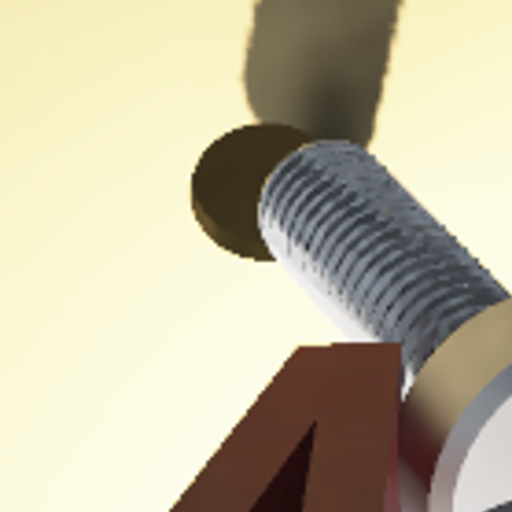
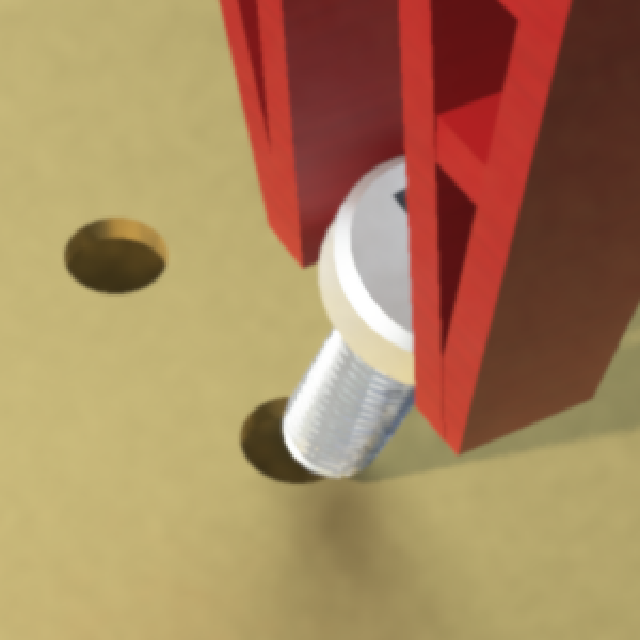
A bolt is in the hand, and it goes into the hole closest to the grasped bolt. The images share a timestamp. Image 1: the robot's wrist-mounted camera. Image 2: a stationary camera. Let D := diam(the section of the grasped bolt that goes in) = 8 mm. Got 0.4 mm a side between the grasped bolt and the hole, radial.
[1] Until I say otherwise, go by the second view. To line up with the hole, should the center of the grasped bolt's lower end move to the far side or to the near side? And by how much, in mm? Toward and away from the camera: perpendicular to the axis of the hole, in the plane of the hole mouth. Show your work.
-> The second view: leading end at [331, 430], hole at [295, 439]
The first view: leading end at [320, 202], hole at [265, 192]
Let g be the gap along the axis, d the offset away from the second view's camera, and s the offset to the right in the second view
s ≈ 2.7 mm
In the second view it looks 0.9 mm out along the axis: 0.63 g + 0.78 d - 0.01 s = 0.9
In the first view it looks 0.5 mm out along the axis: 0.43 g - 0.44 d - 0.79 s = 0.5
Solving: g = 4.0 mm, d = -2.1 mm
Final answer: 2.1 mm to the far side
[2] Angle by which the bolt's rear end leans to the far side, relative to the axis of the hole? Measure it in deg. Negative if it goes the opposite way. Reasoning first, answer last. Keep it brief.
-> Leading end at [331, 430]
20 mm back along its center line: [396, 331]
If it were straight, that would be at [344, 254]
The difference has a component of 61.3 px to the near side
At about 10.47 px/mm, that's 61.3 / 10.47 = 5.9 mm
Its rear end leans asin(5.9 / 20) = 17° that way, so its leading end points to the far side
Final answer: -17
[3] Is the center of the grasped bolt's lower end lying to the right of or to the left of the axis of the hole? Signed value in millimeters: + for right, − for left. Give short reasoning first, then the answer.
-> Leading end at [331, 430], hole at [295, 439]
Gap along the axis ≈ 4.0 mm
Pushed straight in, it lands at [329, 462]
Its miss has a component of 34.9 px right
Scale that way ≈ 12.81 px/mm
Offset = 34.9 / 12.81 = 2.7 mm
Final answer: +2.7
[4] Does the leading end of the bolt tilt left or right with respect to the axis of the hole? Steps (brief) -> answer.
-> Leading end at [331, 430]
20 mm back along its center line: [396, 331]
If it were straight, that would be at [344, 254]
The difference has a component of 56.5 px right
At about 14.16 px/mm, that's 56.5 / 14.16 = 4.0 mm
Its rear end leans asin(4.0 / 20) = 12° that way, so its leading end points left
Final answer: left
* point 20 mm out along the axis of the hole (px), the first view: [261, 362]
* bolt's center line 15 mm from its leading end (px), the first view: [425, 314]
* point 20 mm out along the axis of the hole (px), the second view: [305, 268]
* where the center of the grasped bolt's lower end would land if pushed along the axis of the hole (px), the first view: [320, 171]
